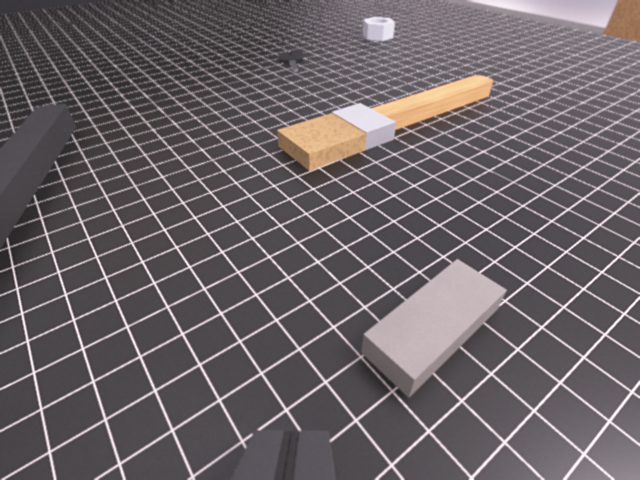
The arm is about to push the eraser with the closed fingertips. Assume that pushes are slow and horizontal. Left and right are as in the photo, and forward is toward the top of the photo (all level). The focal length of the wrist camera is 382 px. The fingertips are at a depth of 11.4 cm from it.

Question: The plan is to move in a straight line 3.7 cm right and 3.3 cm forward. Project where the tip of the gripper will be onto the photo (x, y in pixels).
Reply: [397, 350]

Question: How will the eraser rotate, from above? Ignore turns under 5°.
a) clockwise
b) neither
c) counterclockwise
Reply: b
